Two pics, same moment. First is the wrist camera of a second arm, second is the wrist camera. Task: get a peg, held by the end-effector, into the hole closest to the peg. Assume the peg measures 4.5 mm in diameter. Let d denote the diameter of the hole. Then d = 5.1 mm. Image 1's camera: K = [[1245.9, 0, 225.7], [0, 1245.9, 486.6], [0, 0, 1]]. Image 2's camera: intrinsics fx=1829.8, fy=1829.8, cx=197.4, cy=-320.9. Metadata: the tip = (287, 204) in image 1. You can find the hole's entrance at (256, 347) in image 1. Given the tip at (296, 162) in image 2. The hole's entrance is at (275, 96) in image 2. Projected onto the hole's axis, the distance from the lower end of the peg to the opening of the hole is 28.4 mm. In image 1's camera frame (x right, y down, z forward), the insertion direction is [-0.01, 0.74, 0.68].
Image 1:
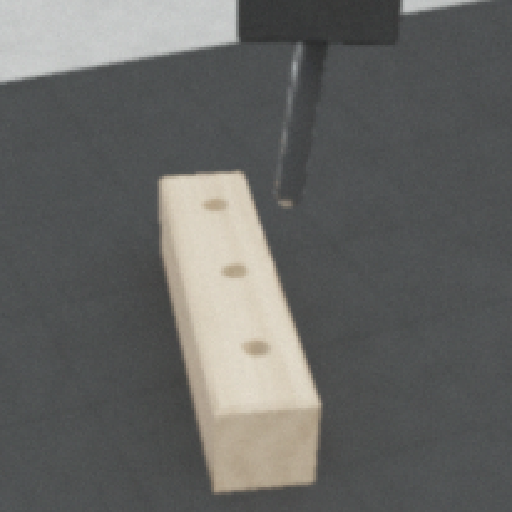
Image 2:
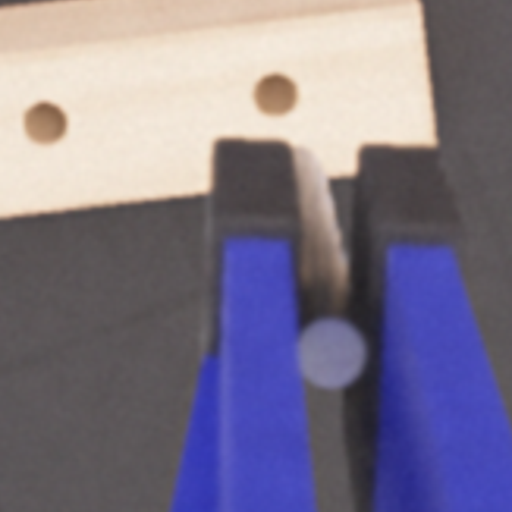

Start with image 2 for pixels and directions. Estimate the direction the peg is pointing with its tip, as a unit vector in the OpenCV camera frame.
[0.00, -0.03, 1.00]
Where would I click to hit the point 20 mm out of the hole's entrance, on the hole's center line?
(283, 169)
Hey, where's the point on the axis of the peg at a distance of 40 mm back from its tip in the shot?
(327, 334)
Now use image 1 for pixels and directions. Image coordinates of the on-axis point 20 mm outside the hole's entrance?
(260, 247)
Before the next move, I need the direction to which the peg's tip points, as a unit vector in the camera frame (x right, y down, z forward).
[-0.10, 0.73, 0.67]
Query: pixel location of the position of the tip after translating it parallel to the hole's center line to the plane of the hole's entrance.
(280, 350)
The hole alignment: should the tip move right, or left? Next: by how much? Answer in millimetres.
Left, 4.1 mm
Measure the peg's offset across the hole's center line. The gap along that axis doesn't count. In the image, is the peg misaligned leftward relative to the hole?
No
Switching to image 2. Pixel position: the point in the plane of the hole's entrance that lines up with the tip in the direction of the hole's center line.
(283, 59)
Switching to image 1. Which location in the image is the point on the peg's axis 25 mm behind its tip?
(311, 51)
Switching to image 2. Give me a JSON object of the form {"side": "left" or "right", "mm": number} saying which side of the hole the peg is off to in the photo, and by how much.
{"side": "right", "mm": 1.3}
